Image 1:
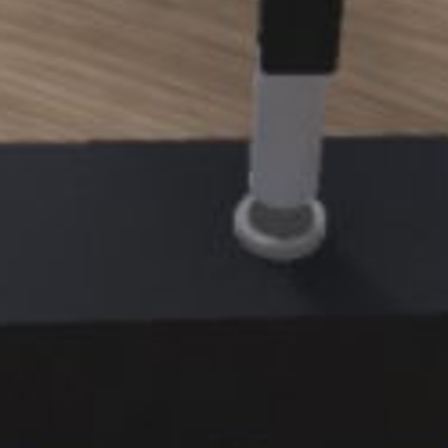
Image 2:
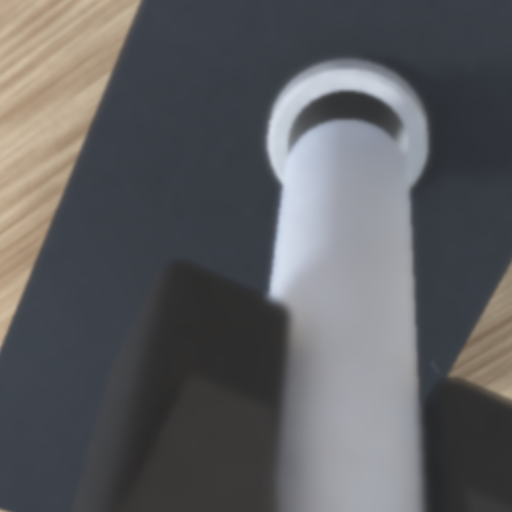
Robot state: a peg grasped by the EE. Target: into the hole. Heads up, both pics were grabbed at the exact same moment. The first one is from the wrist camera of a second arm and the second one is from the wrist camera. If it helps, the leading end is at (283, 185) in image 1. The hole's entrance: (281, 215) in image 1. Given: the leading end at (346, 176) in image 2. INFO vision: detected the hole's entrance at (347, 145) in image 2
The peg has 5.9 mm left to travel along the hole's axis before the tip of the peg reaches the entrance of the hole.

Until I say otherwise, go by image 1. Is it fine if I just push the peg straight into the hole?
Yes. It's lined up and straight, so guide it straight in.
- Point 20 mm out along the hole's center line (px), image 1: (288, 110)
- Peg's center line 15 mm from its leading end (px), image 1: (289, 105)
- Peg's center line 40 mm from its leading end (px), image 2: (334, 485)
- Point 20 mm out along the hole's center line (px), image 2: (343, 263)
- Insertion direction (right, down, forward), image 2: [0.02, -0.46, 0.89]
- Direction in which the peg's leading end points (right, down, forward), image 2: [0.02, -0.46, 0.89]
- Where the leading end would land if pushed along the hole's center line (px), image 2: (348, 145)
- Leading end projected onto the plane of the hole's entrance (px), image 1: (281, 215)

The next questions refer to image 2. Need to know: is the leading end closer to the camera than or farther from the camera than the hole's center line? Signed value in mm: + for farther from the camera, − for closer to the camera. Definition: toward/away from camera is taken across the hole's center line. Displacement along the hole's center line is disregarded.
0
